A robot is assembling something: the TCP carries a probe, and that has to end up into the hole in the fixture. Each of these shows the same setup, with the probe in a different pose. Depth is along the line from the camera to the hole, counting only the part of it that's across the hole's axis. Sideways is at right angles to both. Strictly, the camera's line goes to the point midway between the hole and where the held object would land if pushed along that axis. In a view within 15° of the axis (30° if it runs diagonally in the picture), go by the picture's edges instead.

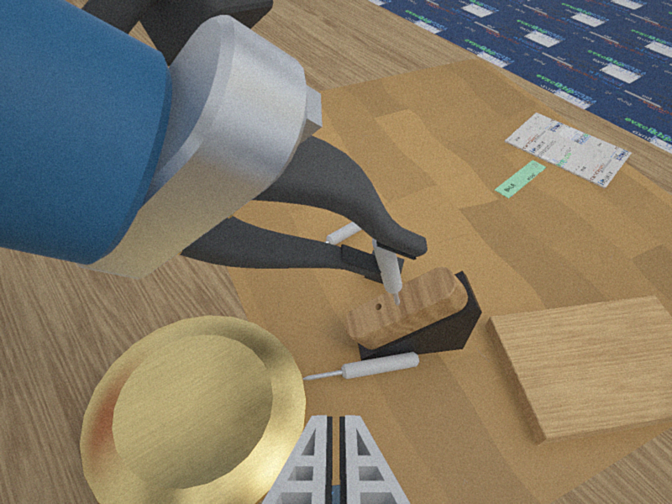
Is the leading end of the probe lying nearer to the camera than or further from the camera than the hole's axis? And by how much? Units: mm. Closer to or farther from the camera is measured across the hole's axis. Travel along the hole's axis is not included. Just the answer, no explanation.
17.5 mm nearer
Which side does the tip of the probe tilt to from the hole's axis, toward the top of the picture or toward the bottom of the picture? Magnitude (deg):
13° down
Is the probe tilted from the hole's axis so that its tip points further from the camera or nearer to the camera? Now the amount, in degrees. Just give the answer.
18° further
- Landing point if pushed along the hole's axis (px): [404, 311]
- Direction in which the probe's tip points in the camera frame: [0.21, 0.49, 0.85]
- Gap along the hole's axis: 8.7 mm

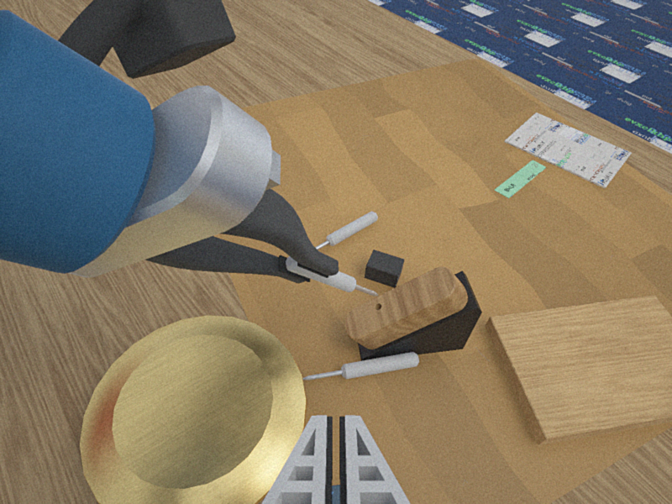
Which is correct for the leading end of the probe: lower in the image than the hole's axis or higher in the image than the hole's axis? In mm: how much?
5.4 mm higher
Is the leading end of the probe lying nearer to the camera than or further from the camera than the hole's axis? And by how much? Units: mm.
5.3 mm further
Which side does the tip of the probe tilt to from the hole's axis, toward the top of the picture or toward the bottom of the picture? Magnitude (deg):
12° up
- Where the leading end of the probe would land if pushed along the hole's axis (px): [378, 295]
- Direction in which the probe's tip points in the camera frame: [0.66, 0.30, 0.69]
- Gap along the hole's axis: 0.6 mm

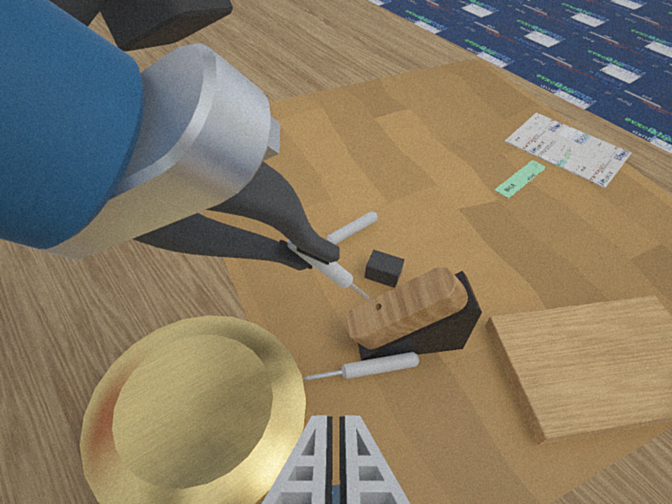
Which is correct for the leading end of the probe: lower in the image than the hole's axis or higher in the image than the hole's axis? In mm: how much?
0.0 mm
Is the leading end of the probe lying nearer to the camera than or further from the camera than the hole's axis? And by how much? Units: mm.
0.0 mm
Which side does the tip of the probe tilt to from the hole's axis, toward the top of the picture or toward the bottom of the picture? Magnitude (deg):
0°
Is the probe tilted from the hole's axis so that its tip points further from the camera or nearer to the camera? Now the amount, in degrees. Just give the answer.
0°
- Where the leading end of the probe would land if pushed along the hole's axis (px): [378, 306]
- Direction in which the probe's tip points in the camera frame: [0.55, 0.47, 0.69]
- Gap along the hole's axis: 9.9 mm

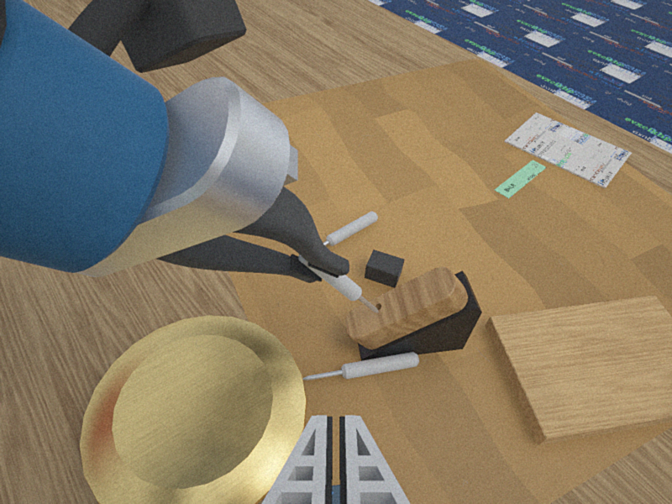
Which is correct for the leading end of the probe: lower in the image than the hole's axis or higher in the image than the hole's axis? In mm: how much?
2.9 mm lower
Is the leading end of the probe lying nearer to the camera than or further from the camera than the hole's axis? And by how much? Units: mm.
3.3 mm nearer
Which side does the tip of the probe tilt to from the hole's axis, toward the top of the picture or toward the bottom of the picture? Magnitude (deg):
1° down
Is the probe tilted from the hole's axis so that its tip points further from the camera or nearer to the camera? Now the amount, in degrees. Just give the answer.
2° nearer
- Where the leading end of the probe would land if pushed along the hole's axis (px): [378, 313]
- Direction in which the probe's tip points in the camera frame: [0.56, 0.49, 0.67]
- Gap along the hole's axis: 0.2 mm

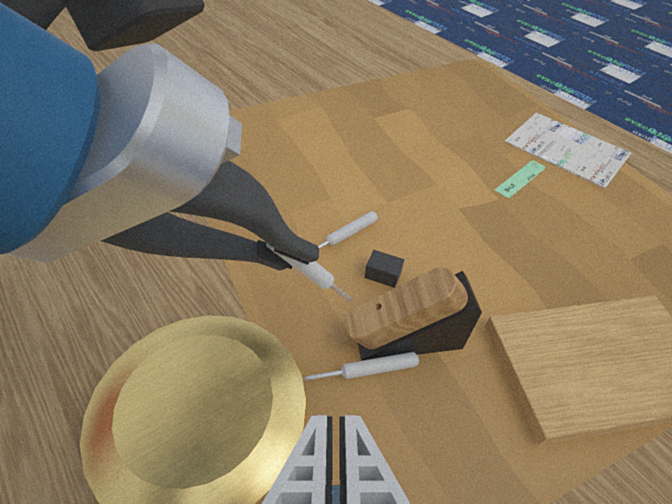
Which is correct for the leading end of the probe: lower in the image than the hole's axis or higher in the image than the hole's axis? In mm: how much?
7.3 mm lower
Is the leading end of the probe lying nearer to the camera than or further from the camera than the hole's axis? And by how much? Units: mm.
4.5 mm further
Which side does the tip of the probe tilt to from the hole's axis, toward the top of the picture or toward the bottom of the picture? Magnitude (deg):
1° down
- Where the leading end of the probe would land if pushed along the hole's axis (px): [367, 312]
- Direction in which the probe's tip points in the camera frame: [0.55, 0.48, 0.68]
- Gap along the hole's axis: 17.2 mm

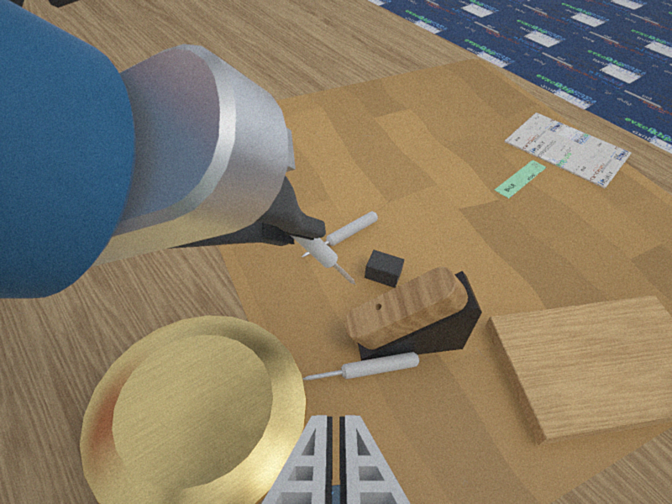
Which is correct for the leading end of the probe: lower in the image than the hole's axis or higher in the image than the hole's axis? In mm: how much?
1.8 mm higher
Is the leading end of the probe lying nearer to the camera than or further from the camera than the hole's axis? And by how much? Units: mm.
1.7 mm further
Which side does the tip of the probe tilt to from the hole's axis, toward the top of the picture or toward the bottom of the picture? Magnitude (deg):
3° down
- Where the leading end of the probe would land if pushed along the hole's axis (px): [378, 303]
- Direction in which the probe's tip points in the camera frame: [0.52, 0.52, 0.68]
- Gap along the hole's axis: 28.0 mm
